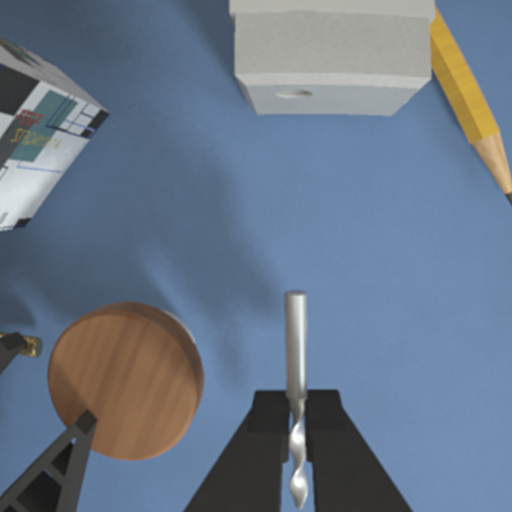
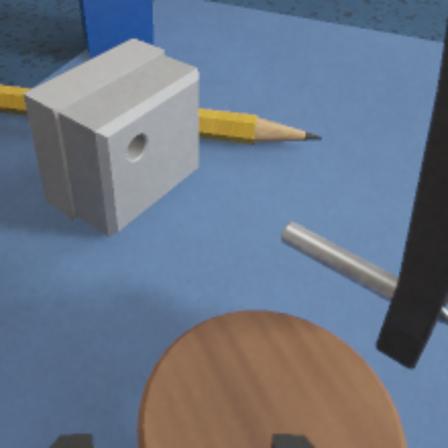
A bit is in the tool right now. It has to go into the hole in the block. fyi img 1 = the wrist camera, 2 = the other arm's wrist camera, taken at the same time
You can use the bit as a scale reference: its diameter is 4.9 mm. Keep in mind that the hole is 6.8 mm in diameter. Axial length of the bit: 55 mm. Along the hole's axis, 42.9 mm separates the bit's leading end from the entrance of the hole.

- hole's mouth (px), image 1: (294, 94)
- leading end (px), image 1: (295, 291)
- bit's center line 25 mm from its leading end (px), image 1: (296, 397)
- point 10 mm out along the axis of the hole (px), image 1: (294, 139)
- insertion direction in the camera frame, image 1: [-0.01, -0.97, -0.26]
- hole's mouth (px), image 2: (137, 147)
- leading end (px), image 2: (285, 231)
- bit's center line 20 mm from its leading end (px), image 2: (376, 280)
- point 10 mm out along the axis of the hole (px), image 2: (167, 163)
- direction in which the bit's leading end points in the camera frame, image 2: [-0.77, -0.37, 0.52]
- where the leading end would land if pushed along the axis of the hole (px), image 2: (138, 153)
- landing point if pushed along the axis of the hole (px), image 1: (294, 95)
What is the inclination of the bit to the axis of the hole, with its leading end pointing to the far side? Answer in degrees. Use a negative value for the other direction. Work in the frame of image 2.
-1.2
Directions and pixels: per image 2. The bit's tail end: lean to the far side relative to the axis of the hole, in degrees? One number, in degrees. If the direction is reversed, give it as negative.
1.2
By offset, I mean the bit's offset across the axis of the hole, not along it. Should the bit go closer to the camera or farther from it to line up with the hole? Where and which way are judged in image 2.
Closer
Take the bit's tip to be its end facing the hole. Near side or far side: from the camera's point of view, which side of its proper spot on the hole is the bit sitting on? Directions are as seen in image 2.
Far side
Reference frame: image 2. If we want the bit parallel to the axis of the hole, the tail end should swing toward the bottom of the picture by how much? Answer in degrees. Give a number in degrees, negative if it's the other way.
-0.5
